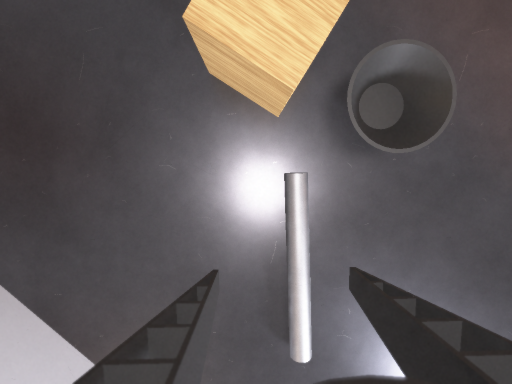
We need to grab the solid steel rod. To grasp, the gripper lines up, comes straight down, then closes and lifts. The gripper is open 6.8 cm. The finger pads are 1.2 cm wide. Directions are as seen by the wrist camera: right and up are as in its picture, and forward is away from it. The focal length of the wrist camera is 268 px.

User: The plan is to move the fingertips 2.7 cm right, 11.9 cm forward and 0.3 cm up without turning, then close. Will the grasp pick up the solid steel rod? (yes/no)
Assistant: no
